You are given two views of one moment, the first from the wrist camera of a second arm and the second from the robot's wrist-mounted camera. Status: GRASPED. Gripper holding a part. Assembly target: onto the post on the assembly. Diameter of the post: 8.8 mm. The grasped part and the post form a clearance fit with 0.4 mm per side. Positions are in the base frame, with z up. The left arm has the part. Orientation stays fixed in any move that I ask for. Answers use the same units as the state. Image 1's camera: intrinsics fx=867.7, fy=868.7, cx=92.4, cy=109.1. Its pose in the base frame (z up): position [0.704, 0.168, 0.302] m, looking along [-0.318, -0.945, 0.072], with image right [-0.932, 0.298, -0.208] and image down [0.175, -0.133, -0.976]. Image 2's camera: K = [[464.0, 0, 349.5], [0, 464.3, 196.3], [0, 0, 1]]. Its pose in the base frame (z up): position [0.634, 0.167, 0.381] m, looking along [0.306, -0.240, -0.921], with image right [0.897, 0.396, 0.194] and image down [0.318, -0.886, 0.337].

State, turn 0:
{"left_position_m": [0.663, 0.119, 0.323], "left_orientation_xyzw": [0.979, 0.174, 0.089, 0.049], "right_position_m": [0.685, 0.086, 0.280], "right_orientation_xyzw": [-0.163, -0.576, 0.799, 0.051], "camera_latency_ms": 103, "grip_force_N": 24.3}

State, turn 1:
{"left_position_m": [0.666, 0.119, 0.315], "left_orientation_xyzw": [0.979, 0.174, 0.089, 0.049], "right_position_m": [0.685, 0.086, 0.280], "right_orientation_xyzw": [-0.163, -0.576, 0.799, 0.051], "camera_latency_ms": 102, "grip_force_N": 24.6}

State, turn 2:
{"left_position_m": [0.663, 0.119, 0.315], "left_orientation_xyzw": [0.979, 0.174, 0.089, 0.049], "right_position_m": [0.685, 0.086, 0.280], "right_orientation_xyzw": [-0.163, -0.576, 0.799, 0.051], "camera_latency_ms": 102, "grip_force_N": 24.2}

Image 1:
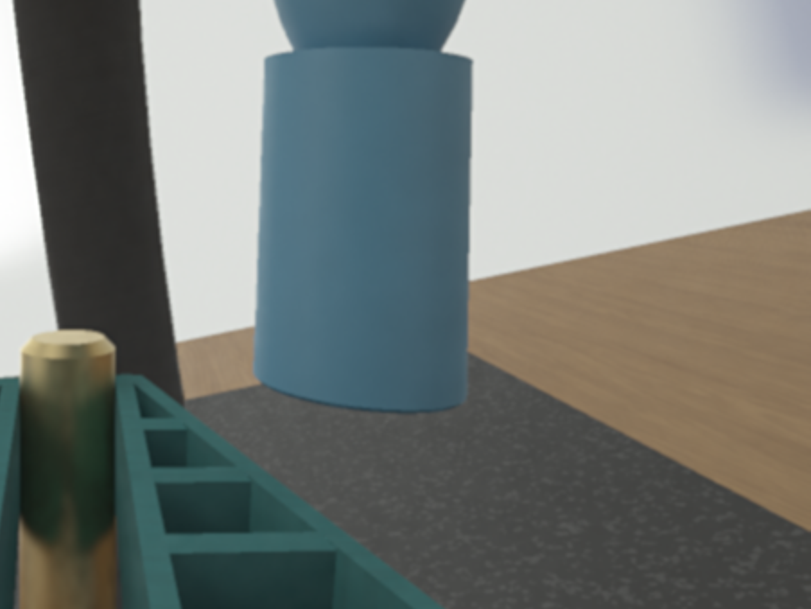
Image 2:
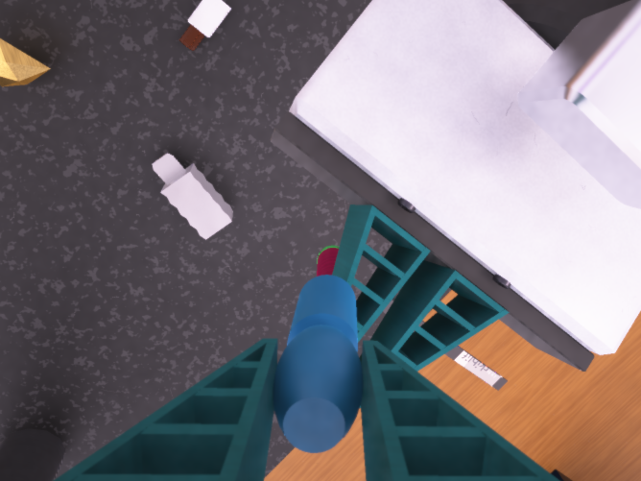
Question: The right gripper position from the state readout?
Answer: [0.685, 0.086, 0.280]
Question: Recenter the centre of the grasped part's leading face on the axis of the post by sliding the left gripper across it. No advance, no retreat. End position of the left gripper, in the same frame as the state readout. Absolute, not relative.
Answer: [0.676, 0.093, 0.319]
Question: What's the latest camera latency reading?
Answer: 102 ms
